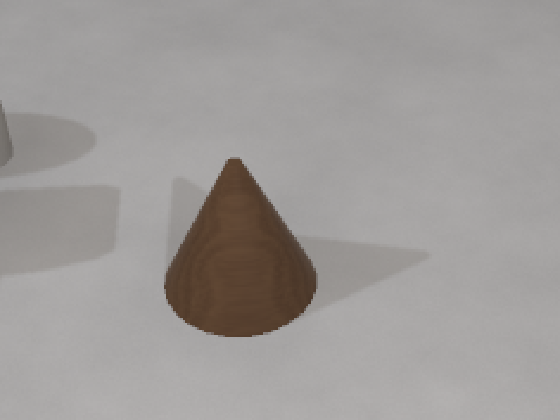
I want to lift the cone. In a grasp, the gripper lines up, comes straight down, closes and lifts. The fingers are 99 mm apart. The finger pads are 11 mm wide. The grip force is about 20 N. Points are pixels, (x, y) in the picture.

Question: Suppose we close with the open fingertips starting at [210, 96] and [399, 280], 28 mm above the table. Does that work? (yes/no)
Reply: no
